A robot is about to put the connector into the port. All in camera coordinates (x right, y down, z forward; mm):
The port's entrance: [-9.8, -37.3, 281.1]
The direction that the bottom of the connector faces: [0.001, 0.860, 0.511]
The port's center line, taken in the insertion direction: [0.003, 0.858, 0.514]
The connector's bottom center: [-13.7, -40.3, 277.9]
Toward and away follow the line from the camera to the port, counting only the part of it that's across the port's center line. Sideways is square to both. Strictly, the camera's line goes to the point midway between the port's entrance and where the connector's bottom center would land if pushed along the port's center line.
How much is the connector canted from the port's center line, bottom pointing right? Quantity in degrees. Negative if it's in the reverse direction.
-0.1

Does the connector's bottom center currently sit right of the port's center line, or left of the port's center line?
Left

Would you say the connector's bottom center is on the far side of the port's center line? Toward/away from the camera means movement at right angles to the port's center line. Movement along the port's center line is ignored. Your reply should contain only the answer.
No
